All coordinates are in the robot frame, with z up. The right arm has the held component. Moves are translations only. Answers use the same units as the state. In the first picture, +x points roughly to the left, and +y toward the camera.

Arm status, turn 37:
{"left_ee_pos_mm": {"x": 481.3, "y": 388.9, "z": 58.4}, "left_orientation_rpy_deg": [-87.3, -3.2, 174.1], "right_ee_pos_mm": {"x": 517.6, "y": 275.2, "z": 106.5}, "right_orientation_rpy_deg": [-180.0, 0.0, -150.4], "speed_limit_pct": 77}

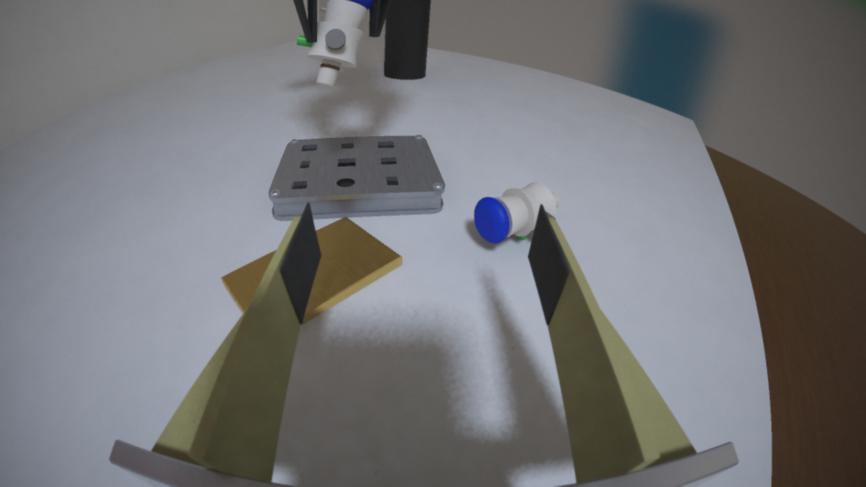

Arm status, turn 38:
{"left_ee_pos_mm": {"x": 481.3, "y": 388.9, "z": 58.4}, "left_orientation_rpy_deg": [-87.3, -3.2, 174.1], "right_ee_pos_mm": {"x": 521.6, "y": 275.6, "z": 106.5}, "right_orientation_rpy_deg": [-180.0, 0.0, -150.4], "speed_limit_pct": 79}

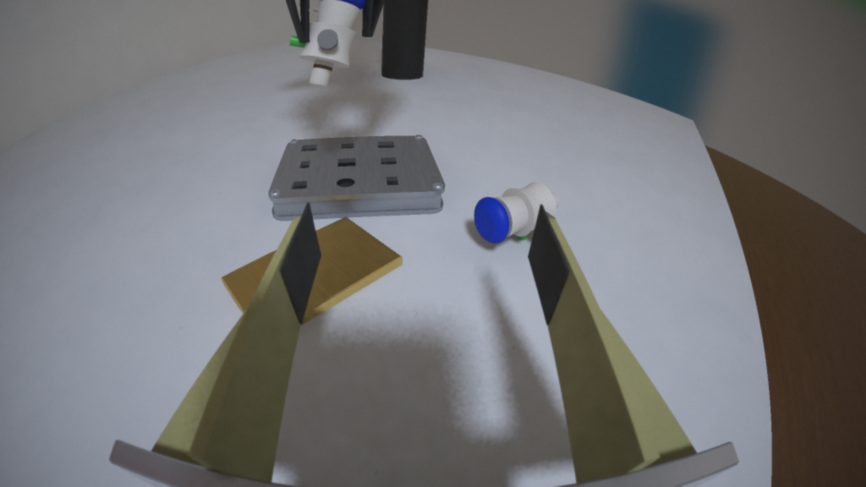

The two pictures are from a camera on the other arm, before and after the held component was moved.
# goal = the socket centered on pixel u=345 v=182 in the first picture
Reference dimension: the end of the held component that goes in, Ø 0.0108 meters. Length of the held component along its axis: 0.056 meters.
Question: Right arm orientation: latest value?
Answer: [-180.0, 0.0, -150.4]
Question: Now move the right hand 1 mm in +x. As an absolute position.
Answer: {"x": 522.6, "y": 275.6, "z": 106.5}
